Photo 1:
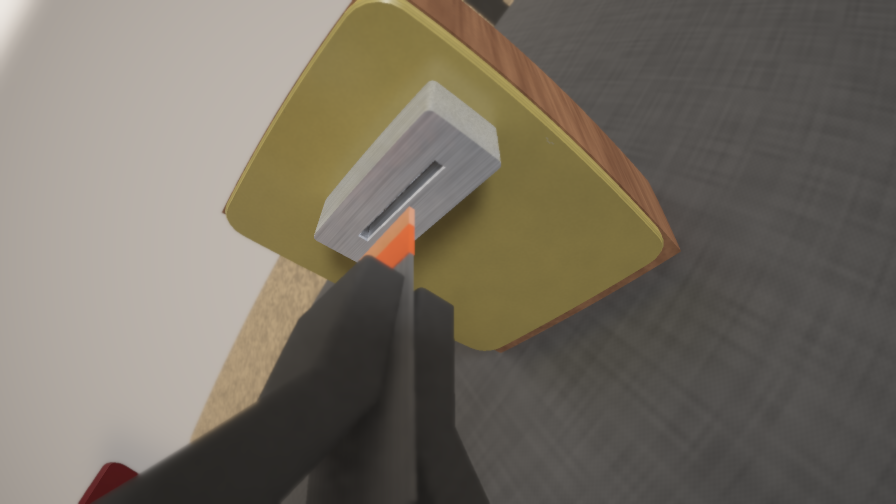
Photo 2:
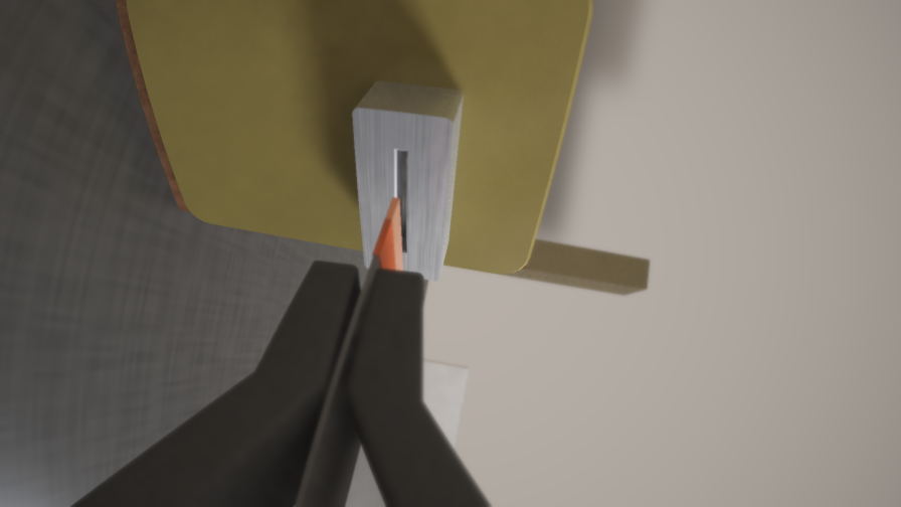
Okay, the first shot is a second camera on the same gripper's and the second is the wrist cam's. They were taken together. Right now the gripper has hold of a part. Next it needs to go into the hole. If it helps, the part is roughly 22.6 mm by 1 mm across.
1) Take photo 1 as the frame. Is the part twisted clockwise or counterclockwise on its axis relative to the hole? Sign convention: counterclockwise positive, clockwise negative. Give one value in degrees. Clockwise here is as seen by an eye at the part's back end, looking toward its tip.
0
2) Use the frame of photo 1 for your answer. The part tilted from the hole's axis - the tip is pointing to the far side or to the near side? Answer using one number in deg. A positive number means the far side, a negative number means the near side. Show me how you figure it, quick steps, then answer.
Tip at [369, 252]
30 mm back along its center line: [354, 425]
If it were straight, that would be at [340, 432]
The difference has a component of 7.8 px to the near side
At about 2.47 px/mm, that's 7.8 / 2.47 = 3.2 mm
Its back end leans asin(3.2 / 30) = 6° that way, so its tip points to the far side
Final answer: 6
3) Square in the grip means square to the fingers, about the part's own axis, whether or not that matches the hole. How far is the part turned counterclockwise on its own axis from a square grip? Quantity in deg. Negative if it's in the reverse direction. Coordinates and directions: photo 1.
1
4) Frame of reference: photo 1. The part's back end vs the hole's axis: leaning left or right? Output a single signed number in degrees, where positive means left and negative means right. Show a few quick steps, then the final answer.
Tip at [369, 252]
30 mm back along its center line: [354, 425]
If it were straight, that would be at [340, 432]
The difference has a component of 13.5 px right
At about 8.29 px/mm, that's 13.5 / 8.29 = 1.6 mm
Its back end leans asin(1.6 / 30) = 3° that way, so its tip points left
Final answer: -3
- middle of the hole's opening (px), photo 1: [397, 204]
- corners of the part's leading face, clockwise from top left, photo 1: [409, 206], [414, 209], [337, 291], [332, 288]
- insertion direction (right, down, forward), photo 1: [0.03, -0.74, 0.68]
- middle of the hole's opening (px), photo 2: [401, 206]
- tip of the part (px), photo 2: [399, 248]
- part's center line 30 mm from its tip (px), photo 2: [344, 435]
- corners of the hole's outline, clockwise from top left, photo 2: [396, 150], [406, 152], [405, 251], [397, 250]
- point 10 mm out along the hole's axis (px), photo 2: [386, 243]
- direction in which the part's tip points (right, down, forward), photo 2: [0.18, -0.78, 0.61]
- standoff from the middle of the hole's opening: 12.4 mm
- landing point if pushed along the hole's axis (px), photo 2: [416, 200]
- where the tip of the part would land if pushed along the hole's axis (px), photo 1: [379, 202]
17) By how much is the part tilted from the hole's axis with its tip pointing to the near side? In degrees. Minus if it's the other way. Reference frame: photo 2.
7
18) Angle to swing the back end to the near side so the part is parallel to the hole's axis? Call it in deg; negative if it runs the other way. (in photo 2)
7
